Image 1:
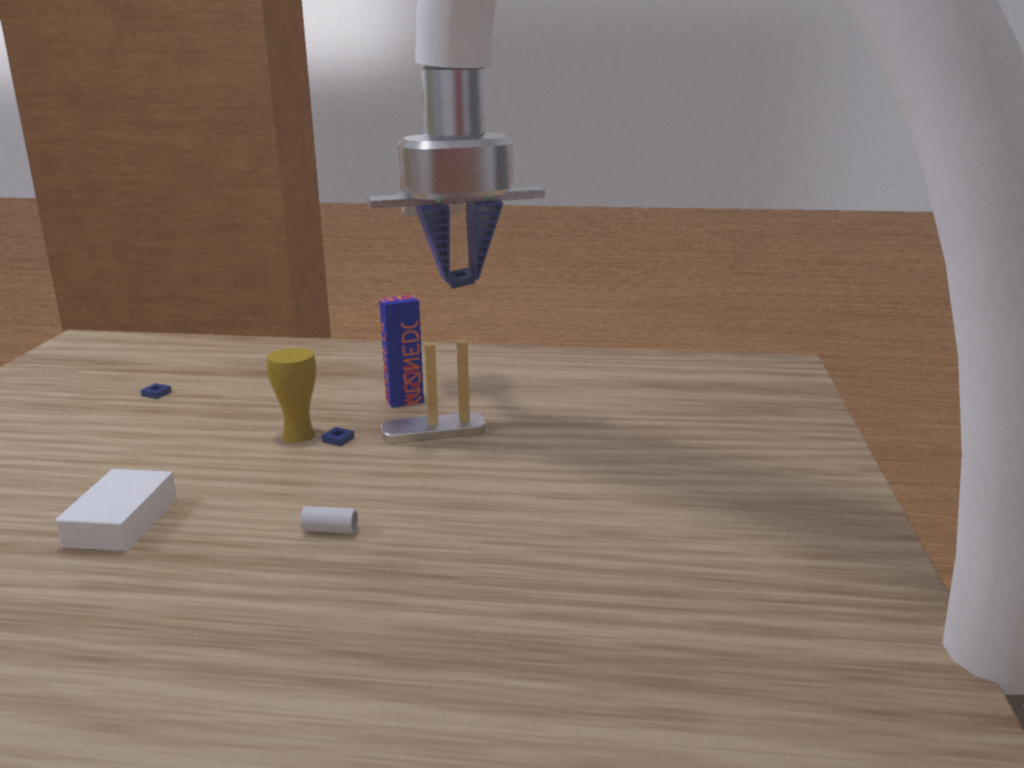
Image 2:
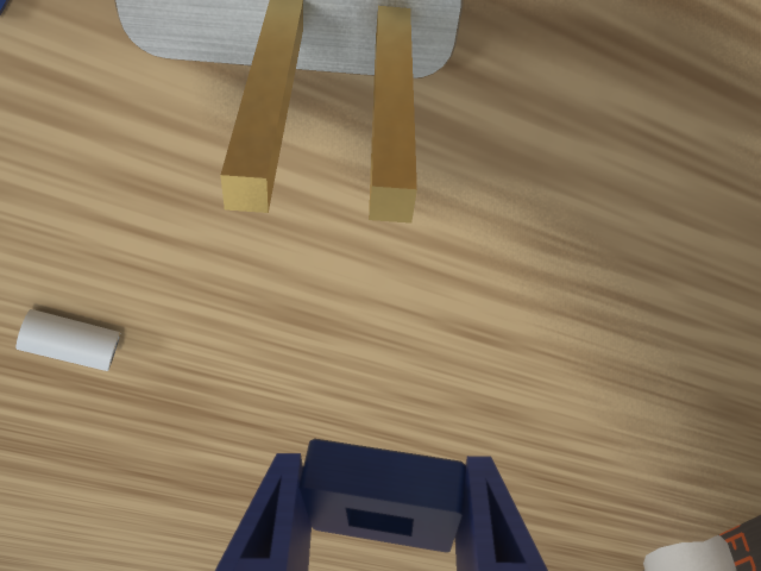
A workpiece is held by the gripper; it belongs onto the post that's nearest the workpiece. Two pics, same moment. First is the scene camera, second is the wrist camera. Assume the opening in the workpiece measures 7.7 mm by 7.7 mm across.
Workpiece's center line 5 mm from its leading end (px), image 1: x=459, y=275
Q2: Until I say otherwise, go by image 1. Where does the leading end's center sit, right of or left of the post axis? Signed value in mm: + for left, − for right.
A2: -0.3
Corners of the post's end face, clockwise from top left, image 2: x=371, y=186, x=417, y=189, x=411, y=223, x=368, y=220
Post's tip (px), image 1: x=462, y=341
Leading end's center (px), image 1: x=460, y=281
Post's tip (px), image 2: x=392, y=205
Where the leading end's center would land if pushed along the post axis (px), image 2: x=389, y=220
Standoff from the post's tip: 45.4 mm
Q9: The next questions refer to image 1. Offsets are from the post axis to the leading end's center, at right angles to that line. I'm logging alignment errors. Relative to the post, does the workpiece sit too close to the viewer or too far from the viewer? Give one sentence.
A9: It sits too close to the viewer.
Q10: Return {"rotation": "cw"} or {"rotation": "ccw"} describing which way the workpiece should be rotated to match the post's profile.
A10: {"rotation": "cw"}
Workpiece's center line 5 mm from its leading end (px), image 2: x=380, y=517
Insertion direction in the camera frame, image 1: [0.01, 0.93, 0.37]
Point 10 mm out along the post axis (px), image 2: x=392, y=248
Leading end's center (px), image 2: x=387, y=475
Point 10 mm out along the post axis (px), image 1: x=461, y=328
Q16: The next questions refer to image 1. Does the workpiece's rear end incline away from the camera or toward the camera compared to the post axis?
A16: Toward
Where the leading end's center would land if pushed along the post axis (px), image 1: x=462, y=342
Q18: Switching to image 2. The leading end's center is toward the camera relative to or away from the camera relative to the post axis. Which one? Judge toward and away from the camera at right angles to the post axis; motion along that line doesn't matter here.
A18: Away
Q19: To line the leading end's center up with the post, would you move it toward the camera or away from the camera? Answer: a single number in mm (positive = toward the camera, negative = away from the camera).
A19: 3.4
